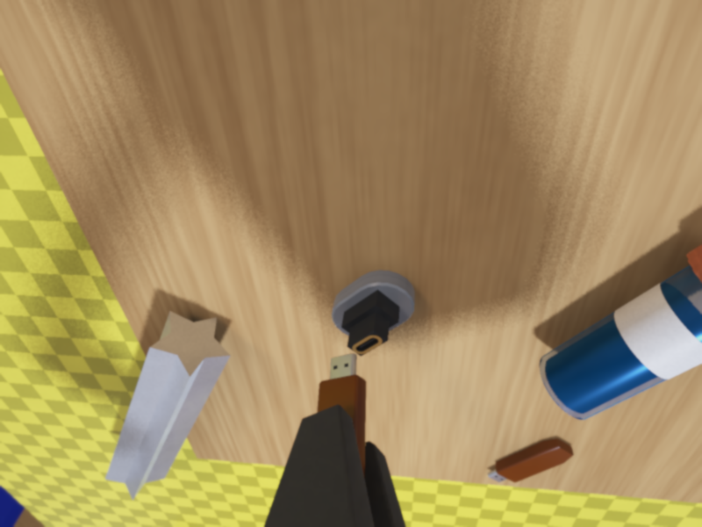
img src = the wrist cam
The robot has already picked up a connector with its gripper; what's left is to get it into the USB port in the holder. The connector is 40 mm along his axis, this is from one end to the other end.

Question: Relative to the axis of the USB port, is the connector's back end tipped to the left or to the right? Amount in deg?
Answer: Right, 6 deg

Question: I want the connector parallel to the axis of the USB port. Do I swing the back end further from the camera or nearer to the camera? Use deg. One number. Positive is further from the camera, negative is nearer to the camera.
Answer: -15

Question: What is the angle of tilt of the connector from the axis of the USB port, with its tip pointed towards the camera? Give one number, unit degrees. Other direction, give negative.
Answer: +15

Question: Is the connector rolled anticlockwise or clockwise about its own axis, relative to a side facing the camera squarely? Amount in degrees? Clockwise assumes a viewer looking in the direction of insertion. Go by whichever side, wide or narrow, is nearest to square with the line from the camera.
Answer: Anticlockwise, 34 deg

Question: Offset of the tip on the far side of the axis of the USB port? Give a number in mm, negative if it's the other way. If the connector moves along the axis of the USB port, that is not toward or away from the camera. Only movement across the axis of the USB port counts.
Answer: -4.0

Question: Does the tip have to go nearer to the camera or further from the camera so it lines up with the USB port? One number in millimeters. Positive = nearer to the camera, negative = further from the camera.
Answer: -4.0

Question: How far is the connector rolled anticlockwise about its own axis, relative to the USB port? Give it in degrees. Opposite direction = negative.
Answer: -16

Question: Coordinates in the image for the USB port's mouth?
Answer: (367, 344)

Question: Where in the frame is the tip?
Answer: (343, 356)

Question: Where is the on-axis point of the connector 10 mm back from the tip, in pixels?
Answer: (342, 391)

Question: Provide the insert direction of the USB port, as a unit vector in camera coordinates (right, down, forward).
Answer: [0.11, -0.64, 0.76]

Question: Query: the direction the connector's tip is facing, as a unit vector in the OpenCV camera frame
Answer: [0.03, -0.83, 0.56]

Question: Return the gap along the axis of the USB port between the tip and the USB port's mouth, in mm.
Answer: 8.7 mm

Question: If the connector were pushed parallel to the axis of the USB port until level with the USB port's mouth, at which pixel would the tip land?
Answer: (347, 333)
